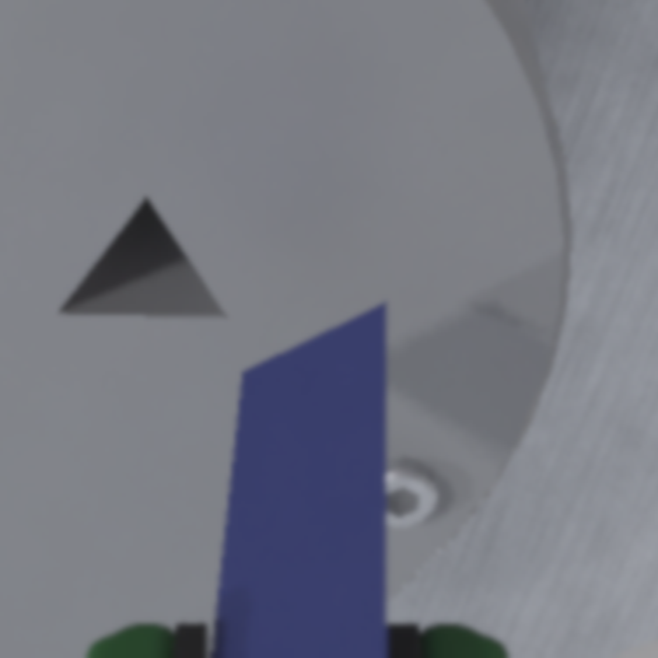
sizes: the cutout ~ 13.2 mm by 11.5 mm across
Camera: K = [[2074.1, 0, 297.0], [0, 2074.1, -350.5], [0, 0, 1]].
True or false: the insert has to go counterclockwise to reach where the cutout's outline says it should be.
True.
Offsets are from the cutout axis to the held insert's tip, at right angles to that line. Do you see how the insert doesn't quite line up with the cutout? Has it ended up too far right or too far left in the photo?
It's ended up too far right.
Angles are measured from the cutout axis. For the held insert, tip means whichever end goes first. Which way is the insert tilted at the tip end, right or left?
Right
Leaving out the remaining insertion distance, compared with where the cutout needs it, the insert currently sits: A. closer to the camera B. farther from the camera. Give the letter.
B
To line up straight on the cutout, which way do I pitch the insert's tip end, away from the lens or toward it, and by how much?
Toward the lens, 8.8°
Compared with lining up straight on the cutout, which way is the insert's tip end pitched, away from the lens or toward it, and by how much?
Away from the lens, 8.8°
